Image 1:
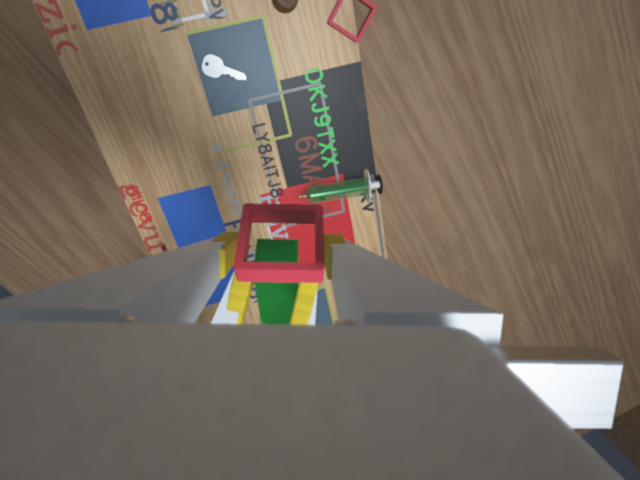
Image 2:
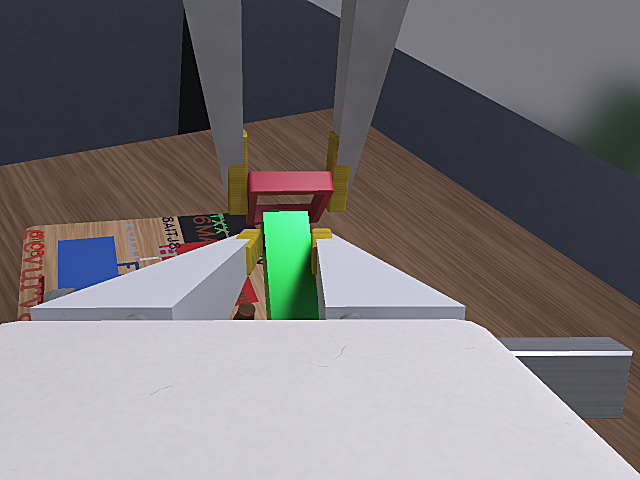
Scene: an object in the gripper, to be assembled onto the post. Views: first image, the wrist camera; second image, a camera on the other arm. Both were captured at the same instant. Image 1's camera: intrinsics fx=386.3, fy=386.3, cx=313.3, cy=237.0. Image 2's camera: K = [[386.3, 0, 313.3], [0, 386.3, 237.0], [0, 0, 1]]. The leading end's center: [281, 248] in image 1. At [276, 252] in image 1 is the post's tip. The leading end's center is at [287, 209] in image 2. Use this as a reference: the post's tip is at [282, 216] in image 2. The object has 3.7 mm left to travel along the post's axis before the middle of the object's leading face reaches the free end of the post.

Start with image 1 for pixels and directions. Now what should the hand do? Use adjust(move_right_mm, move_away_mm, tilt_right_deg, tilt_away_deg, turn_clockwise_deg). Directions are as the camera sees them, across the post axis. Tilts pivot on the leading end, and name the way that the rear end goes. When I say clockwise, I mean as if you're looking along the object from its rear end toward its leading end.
adjust(-2.8, 0.3, 0, 0, 0)
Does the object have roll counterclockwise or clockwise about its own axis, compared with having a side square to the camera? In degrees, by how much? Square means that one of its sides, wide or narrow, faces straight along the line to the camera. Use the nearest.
clockwise, 5 deg
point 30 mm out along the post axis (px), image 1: [272, 208]
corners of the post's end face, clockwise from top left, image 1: [260, 239], [294, 239], [293, 267], [257, 266]
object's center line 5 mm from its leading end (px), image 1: [281, 241]
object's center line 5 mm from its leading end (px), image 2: [286, 199]
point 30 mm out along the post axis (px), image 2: [277, 161]
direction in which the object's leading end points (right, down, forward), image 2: [0.11, 0.94, -0.33]
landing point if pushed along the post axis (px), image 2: [288, 216]
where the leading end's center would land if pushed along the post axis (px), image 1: [282, 252]
